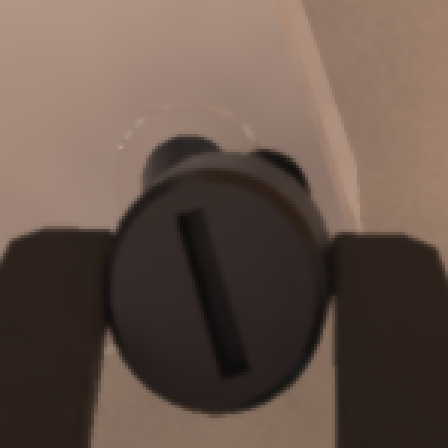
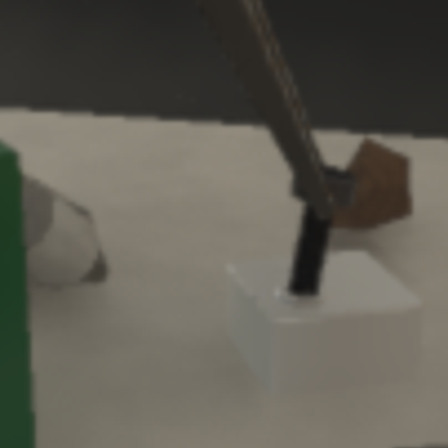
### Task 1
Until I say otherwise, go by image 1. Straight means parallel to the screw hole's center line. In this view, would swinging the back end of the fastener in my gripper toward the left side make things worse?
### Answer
Yes
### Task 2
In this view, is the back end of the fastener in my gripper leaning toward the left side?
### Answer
Yes
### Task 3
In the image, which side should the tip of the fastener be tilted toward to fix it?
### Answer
Left
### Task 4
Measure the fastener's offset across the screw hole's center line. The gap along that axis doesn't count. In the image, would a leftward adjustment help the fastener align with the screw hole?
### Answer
Yes
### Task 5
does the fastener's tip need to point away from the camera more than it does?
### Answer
no
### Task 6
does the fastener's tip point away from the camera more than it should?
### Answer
yes
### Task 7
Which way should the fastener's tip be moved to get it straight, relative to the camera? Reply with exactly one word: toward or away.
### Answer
toward
